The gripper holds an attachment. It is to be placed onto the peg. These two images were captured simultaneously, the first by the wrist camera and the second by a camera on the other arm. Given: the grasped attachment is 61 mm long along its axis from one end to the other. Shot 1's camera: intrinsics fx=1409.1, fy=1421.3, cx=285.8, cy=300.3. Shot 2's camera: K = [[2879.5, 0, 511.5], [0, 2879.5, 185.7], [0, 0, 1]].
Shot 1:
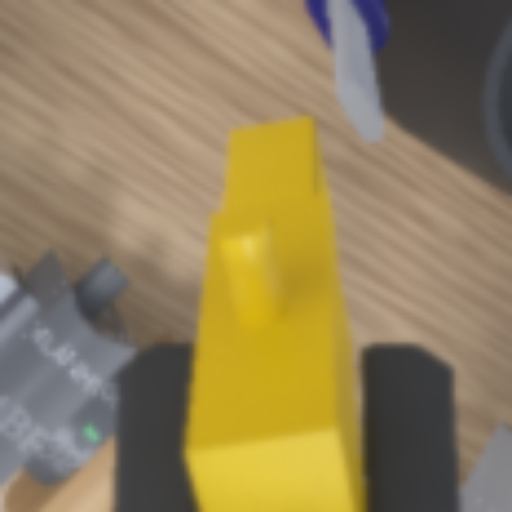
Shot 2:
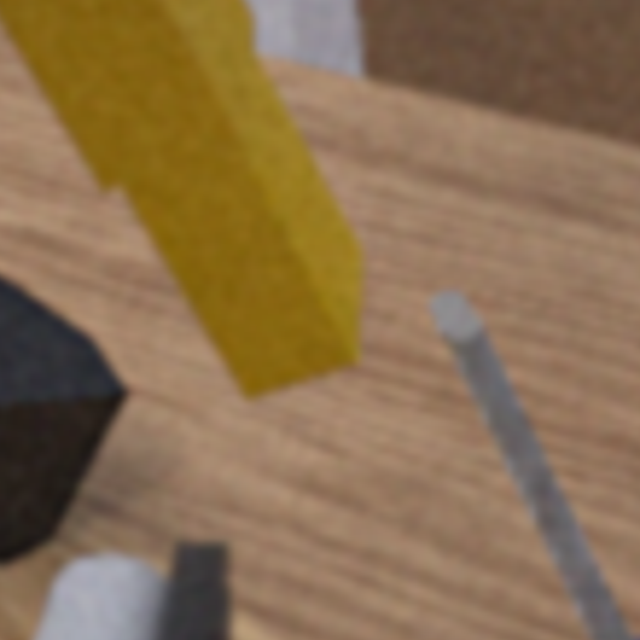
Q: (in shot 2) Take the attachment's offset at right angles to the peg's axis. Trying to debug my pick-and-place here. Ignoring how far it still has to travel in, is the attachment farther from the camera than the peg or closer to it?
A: Closer
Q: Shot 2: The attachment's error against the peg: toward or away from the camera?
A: Toward
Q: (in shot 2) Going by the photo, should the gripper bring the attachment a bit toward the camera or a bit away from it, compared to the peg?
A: A bit away from the camera, 1.1 mm.
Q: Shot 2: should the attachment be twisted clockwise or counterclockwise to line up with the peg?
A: counterclockwise
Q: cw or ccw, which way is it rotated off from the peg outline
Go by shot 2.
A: cw
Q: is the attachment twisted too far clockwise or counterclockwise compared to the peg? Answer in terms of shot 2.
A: clockwise
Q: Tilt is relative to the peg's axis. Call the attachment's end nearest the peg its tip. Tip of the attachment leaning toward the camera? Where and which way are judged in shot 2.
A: No
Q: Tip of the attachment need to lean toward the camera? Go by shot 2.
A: Yes
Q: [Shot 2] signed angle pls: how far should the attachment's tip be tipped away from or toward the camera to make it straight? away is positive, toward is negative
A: -3.0°
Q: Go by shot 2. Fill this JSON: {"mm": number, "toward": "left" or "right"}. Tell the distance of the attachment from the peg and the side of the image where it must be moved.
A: {"mm": 10.6, "toward": "right"}
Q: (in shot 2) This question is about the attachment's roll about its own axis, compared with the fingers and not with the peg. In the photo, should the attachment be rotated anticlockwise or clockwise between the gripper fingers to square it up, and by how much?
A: It should be rotated 10.6° clockwise between the fingers.
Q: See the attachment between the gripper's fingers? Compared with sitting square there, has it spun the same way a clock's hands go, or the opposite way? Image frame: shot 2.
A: It has spun the opposite way to a clock's hands, by 10.6°.
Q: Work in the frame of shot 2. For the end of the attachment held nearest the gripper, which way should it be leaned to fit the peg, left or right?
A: right
